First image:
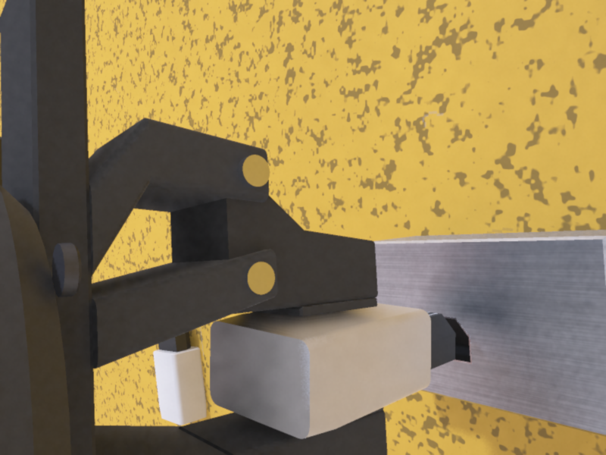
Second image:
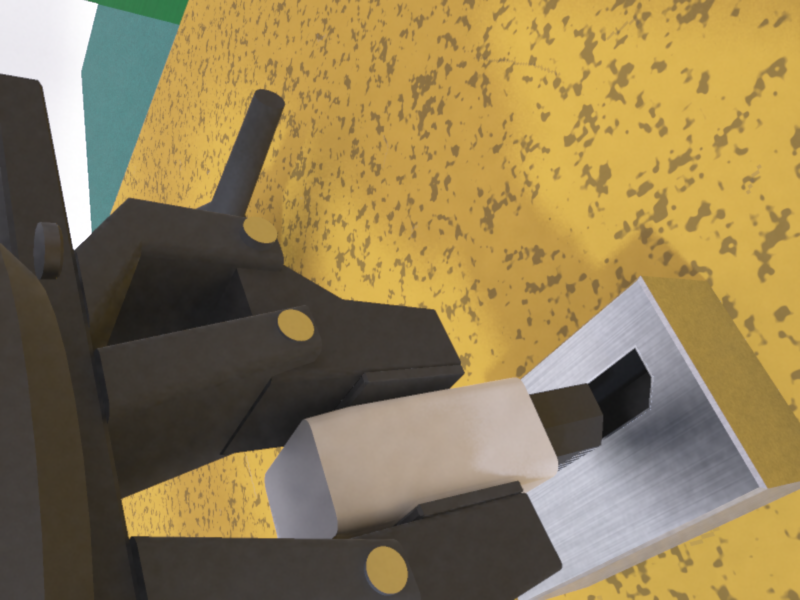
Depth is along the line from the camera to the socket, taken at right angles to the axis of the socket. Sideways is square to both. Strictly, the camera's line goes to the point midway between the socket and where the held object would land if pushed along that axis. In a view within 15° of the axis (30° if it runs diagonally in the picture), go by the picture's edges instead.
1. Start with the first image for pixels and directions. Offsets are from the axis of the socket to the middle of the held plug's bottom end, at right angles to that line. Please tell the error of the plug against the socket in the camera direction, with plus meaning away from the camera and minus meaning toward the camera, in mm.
-4 mm
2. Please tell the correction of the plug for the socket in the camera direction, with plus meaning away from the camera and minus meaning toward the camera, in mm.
+4 mm
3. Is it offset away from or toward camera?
Toward
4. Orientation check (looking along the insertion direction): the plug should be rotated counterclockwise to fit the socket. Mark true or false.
True
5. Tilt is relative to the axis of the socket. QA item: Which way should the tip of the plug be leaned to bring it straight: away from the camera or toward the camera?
The tip should be leaned 8° toward the camera.
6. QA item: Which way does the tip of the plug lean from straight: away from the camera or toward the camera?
The tip leans 8° away from the camera.
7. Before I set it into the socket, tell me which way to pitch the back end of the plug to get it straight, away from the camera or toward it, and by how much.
Away from the camera by 8°
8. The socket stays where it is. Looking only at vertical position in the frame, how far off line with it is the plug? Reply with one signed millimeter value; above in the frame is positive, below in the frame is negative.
+2 mm
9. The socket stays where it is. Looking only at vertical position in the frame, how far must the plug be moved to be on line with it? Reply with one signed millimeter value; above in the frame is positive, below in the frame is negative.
-2 mm
